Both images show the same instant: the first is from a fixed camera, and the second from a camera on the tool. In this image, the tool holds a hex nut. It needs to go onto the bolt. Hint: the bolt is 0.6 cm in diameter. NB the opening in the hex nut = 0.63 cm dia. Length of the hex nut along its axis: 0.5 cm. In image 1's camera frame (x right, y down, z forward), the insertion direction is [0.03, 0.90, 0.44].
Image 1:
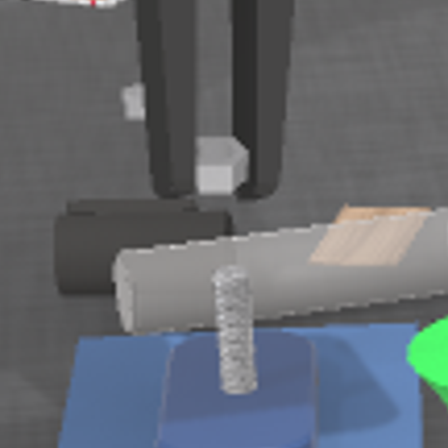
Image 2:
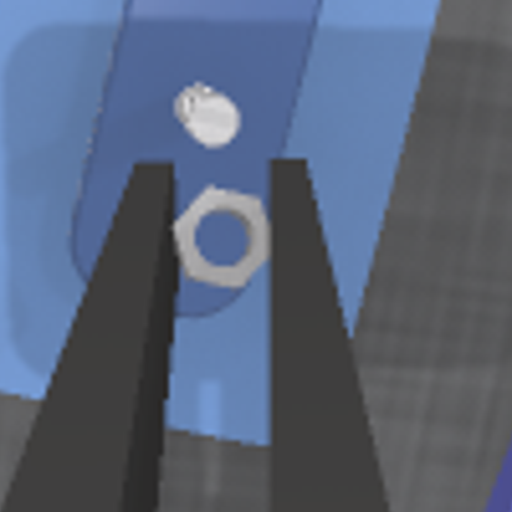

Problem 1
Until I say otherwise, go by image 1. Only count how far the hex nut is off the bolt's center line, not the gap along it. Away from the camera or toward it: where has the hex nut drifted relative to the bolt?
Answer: Away from it

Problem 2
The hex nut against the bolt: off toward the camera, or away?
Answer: away

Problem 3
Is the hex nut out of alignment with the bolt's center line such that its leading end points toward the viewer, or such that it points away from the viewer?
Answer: away

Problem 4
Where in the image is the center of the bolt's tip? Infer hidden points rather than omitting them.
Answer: x=230, y=271

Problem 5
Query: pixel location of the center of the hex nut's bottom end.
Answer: x=215, y=177

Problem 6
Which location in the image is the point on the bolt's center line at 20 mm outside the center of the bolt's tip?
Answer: x=222, y=154

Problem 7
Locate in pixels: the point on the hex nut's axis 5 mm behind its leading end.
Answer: x=215, y=152

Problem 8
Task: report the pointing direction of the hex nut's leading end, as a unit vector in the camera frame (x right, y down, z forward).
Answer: [-0.03, 0.76, 0.64]

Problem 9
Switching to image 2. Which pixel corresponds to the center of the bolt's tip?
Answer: x=214, y=121

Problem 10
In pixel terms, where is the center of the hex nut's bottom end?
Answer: x=218, y=240

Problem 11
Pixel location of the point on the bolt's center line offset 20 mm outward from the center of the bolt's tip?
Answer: x=235, y=140

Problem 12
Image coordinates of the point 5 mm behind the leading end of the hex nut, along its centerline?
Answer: x=224, y=237

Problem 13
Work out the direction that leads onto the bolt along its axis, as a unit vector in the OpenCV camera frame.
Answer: [-0.14, -0.12, 0.98]

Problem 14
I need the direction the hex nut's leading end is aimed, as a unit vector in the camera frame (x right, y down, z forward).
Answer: [-0.15, 0.14, 0.98]

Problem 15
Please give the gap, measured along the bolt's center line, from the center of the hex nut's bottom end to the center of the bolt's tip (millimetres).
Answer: 12.5 mm

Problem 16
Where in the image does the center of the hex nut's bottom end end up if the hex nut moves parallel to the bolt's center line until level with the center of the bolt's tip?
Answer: x=206, y=220

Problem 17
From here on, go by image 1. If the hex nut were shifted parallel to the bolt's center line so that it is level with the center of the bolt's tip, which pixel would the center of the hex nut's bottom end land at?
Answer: x=221, y=249
